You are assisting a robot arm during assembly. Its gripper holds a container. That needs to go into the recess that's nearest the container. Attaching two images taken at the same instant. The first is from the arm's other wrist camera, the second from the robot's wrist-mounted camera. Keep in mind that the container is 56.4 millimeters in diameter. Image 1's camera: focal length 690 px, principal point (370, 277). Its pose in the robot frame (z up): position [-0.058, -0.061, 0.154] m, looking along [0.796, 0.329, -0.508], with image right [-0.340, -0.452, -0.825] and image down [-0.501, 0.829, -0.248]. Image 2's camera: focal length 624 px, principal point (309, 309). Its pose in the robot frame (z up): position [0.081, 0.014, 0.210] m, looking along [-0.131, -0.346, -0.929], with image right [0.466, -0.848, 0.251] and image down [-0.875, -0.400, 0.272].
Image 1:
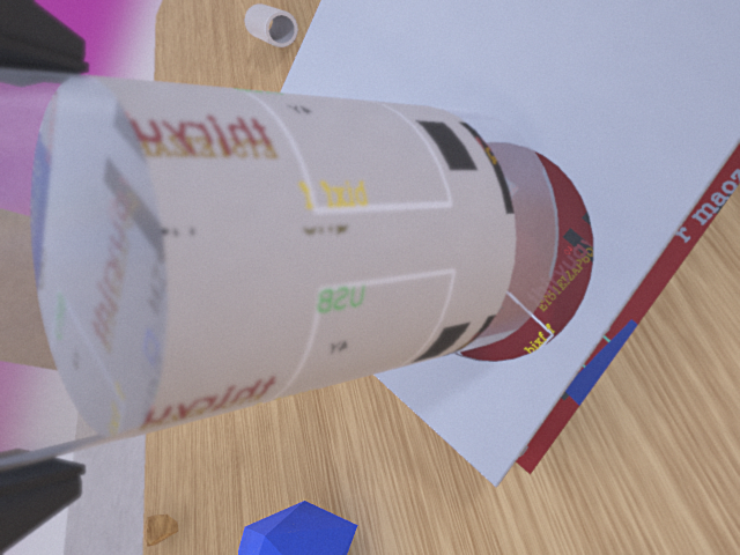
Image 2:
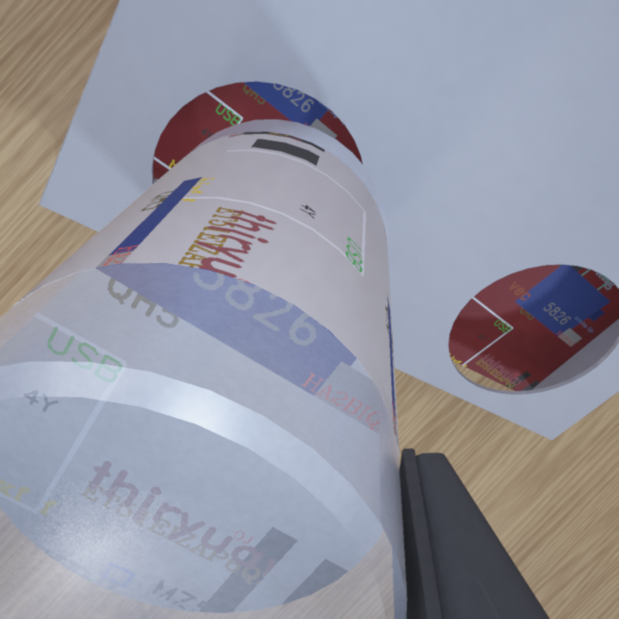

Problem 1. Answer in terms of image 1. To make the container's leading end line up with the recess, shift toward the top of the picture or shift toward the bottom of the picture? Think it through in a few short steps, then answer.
Leading end at (462, 229), recess at (484, 252)
Gap along the axis ≈ 17.9 mm
Pushed straight in, it lands at (494, 233)
Its miss has a component of 19.7 px toward the top of the picture
Scale that way ≈ 3.78 px/mm
Offset = 19.7 / 3.78 = 5.2 mm
Answer: Down
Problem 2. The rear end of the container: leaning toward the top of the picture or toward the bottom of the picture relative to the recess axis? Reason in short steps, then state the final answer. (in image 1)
Leading end at (462, 229)
50 mm back along its center line: (293, 244)
If it were straight, that would be at (334, 216)
The difference has a component of 30.8 px toward the bottom of the picture
At about 5.3 px/mm, that's 30.8 / 5.3 = 5.8 mm
Its rear end leans asin(5.8 / 50) = 7° that way, so its leading end points toward the top of the picture
Answer: Down
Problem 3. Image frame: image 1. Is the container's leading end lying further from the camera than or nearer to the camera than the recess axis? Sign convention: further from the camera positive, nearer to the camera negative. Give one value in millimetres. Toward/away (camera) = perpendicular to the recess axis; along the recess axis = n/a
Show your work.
Image 1: leading end at (462, 229), recess at (484, 252)
Image 2: leading end at (275, 230), recess at (259, 187)
Let g be the gap along the axis, d the offset away from image 1's camera, and s the offset downward in image 1
s ≈ -5.2 mm
In image 1 it looks 5.5 mm out along the axis: 0.44 g + 0.9 d + 0.03 s = 5.5
In image 2 it looks 10.4 mm out along the axis: 0.48 g - 0.87 d + 0.07 s = 10.4
Solving: g = 17.9 mm, d = -2.5 mm
Answer: -2.5
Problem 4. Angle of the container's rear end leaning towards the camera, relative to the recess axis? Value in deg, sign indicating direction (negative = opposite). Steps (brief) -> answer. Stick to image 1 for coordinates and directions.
If it were straight, the container would be seen about 28° from end-on
It's seen about 41° from end-on
Its rear end leans 41 - 28 = 13° further from the camera, so its leading end points nearer to the camera
Answer: -13
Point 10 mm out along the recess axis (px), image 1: (466, 251)
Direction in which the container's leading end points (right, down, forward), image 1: [0.75, -0.10, 0.66]
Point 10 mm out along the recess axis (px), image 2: (257, 205)
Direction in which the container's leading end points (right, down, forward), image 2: [0.09, -0.45, 0.89]
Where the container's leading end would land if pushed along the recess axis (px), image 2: (277, 196)
